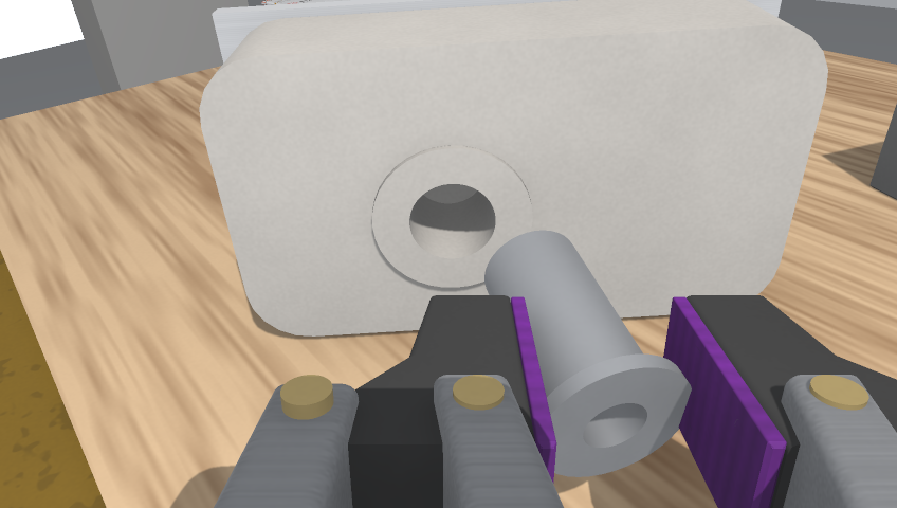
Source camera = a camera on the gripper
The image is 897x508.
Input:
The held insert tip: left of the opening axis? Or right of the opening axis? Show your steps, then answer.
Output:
Leading end at [530, 269], opening at [452, 222]
Gap along the axis ≈ 21.6 mm
Pushed straight in, it lands at [513, 199]
Its miss has a component of 64.0 px right
Scale that way ≈ 5.73 px/mm
Offset = 64.0 / 5.73 = 11.2 mm
Answer: Right
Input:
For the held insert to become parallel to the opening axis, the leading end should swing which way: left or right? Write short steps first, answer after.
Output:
Leading end at [530, 269]
20 mm back along its center line: [585, 370]
If it were straight, that would be at [552, 363]
The difference has a component of 32.4 px right
At about 8.25 px/mm, that's 32.4 / 8.25 = 3.9 mm
Its rear end leans asin(3.9 / 20) = 11° that way, so its leading end points left
Answer: Right
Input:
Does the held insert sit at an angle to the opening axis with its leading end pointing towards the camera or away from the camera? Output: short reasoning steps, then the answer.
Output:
Leading end at [530, 269]
20 mm back along its center line: [585, 370]
If it were straight, that would be at [552, 363]
The difference has a component of 15.6 px away from the camera
At about 6.02 px/mm, that's 15.6 / 6.02 = 2.6 mm
Its rear end leans asin(2.6 / 20) = 7° that way, so its leading end points towards the camera
Answer: Towards
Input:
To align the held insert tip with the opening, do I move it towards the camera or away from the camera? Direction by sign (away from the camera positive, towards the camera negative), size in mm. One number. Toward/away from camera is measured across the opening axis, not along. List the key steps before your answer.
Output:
Leading end at [530, 269], opening at [452, 222]
Gap along the axis ≈ 21.6 mm
Pushed straight in, it lands at [513, 199]
Its miss has a component of 13.6 px towards the camera
Scale that way ≈ 4.97 px/mm
Offset = 13.6 / 4.97 = 2.7 mm
Answer: +2.7
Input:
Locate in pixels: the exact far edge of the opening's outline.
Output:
[459, 258]
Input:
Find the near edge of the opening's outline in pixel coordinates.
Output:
[445, 184]
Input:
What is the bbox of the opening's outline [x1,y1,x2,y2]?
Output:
[409, 184, 495, 258]
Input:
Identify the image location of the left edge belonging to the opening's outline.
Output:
[410, 229]
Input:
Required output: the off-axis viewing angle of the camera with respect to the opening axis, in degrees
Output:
30°
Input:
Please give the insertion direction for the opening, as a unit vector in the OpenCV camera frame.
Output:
[-0.03, -0.54, 0.84]
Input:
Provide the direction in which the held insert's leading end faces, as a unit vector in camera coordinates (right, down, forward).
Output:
[-0.24, -0.61, 0.76]
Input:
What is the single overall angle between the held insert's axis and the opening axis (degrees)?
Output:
14°
